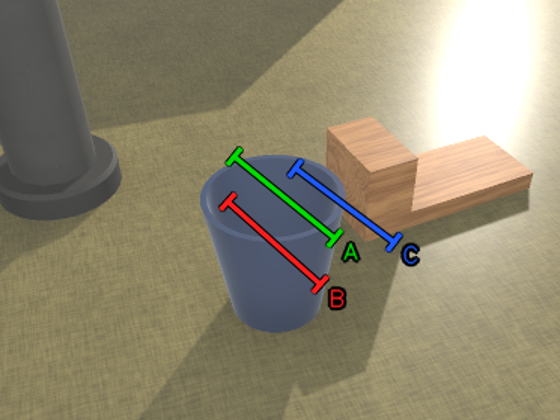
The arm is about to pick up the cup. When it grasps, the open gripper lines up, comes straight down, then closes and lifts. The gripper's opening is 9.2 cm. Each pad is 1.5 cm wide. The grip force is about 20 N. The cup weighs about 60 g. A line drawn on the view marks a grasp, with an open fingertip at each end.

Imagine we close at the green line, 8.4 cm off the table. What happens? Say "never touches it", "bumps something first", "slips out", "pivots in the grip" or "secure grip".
never touches it
